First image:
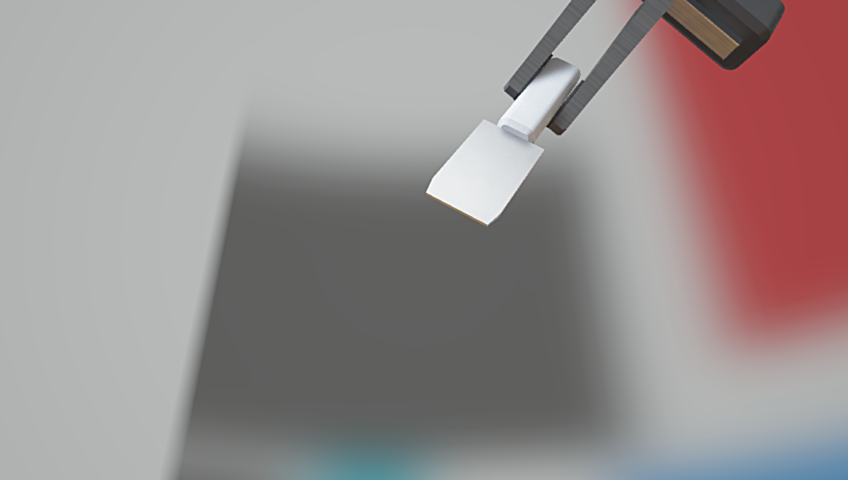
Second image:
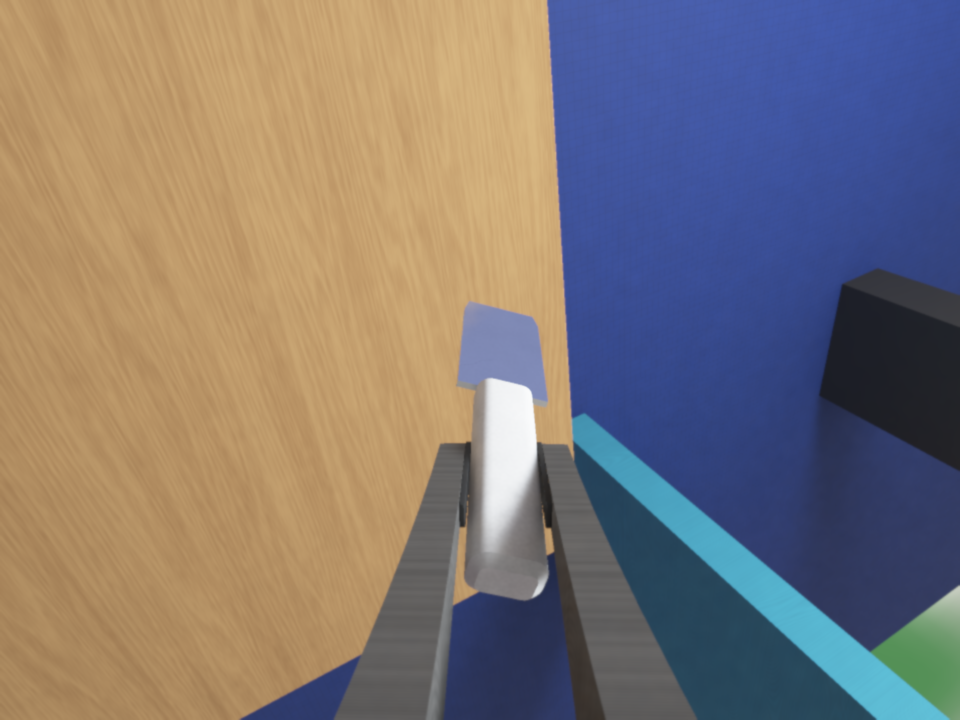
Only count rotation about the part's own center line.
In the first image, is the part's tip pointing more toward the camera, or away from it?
Toward
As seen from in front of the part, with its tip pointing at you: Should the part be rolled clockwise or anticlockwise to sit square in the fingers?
Clockwise
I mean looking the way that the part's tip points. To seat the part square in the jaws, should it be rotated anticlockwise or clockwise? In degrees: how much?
15.4° anticlockwise
